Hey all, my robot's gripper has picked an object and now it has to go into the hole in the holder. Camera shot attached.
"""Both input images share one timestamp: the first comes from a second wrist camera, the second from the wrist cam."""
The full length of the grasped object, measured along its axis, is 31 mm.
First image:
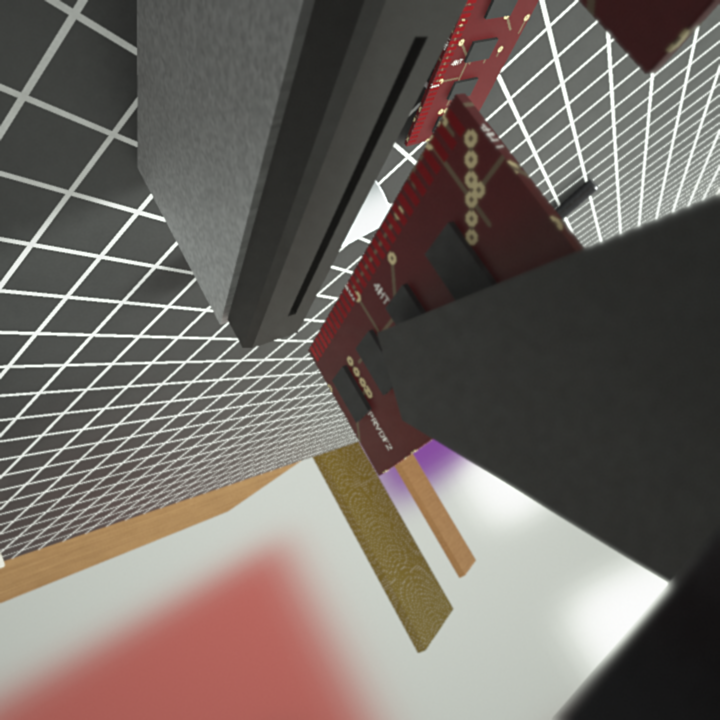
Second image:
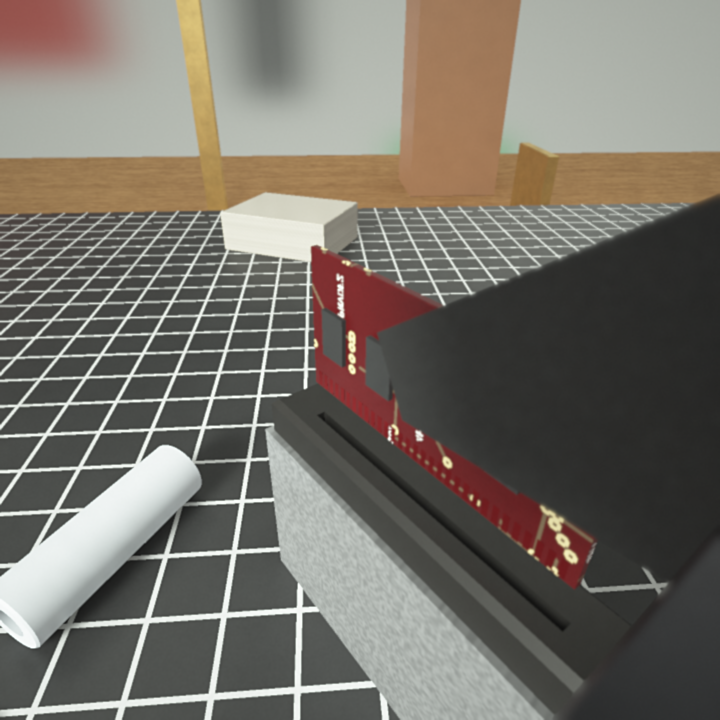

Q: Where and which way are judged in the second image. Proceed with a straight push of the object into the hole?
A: Yes. It's lined up and straight, so push it straight in.
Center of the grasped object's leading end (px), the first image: [362, 259]
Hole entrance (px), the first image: [337, 217]
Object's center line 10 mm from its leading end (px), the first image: [392, 306]
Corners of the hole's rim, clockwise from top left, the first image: [412, 41], [425, 41], [296, 312], [287, 315]
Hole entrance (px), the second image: [416, 496]
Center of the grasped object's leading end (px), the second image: [418, 460]
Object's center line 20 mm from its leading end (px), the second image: [426, 367]
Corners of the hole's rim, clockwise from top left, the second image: [318, 416], [325, 412], [567, 620], [559, 628]
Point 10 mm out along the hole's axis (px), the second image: [419, 457]
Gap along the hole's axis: 0.90 cm
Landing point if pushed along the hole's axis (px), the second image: [415, 495]
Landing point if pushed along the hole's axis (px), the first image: [336, 218]
